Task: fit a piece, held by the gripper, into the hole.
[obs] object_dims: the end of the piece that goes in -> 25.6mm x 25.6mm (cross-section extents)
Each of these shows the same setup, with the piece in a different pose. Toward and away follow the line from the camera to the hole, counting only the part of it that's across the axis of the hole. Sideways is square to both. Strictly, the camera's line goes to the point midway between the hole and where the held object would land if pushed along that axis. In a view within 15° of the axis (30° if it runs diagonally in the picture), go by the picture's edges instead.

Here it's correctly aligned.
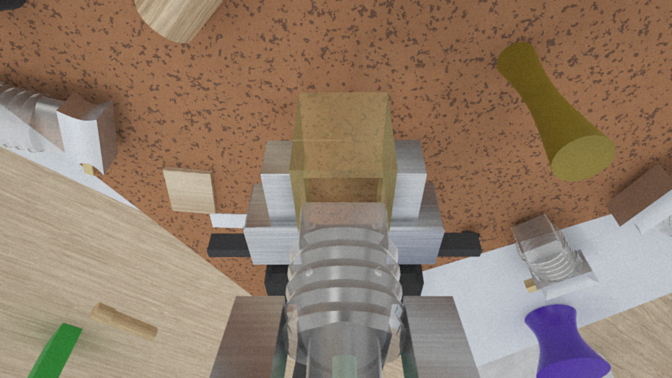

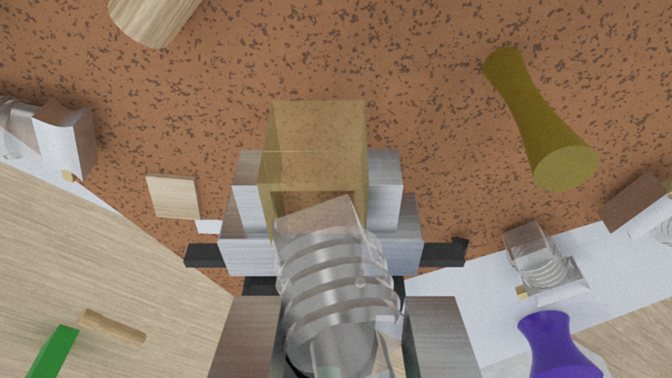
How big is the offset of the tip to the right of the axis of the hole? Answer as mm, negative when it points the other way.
2.0

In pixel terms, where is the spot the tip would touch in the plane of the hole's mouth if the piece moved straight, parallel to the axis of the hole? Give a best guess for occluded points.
(321, 219)

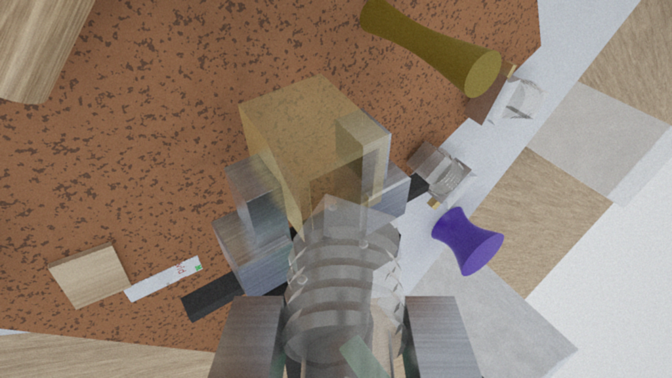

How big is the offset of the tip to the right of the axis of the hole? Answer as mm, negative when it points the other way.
-7.7

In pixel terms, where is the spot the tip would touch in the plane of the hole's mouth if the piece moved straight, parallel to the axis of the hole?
(328, 207)

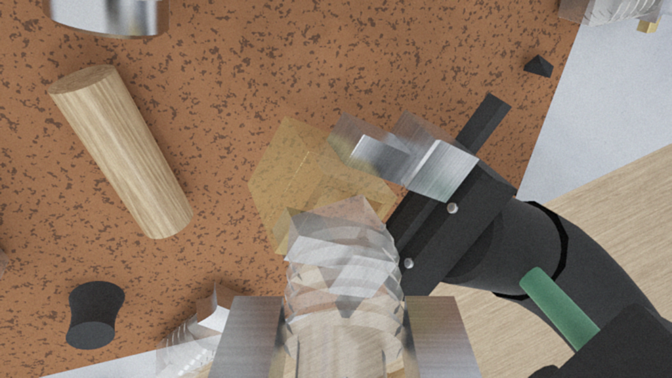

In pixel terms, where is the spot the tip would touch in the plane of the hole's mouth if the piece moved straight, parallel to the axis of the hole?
(335, 212)

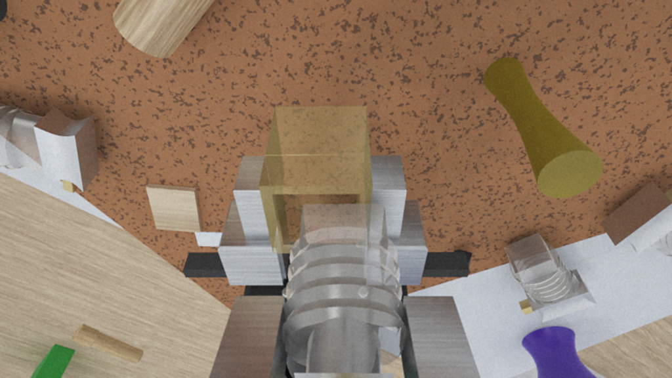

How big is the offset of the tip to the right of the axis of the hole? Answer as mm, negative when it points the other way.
8.5

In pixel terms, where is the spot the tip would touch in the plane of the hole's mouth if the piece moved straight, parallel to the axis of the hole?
(343, 227)

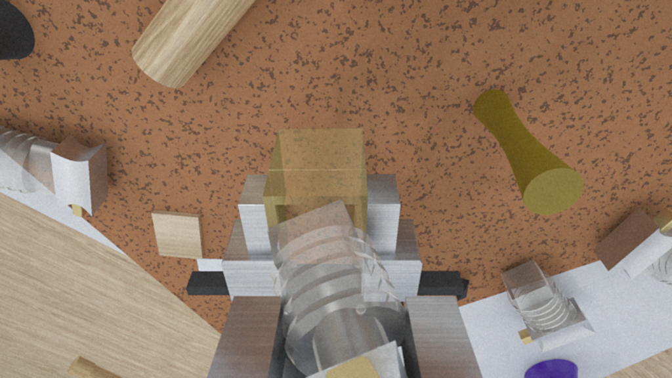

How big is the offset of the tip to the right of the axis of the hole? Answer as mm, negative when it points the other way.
-0.7

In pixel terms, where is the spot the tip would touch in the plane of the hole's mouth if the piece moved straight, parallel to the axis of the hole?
(315, 227)

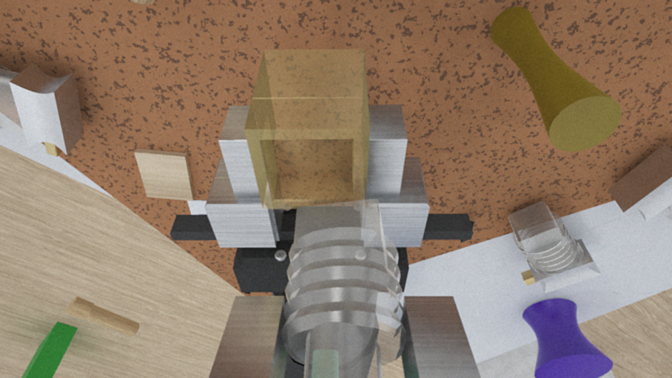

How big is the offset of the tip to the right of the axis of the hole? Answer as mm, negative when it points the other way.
11.0

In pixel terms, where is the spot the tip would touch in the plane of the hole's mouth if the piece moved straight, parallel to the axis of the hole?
(343, 214)

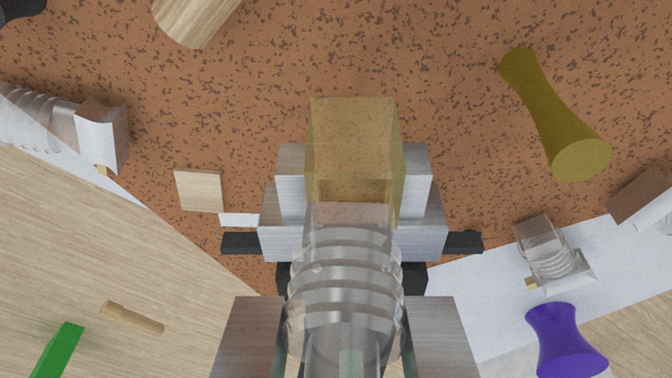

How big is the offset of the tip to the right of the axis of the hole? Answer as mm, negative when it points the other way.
-2.2

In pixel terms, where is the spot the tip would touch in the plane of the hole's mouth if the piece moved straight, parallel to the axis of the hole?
(347, 193)
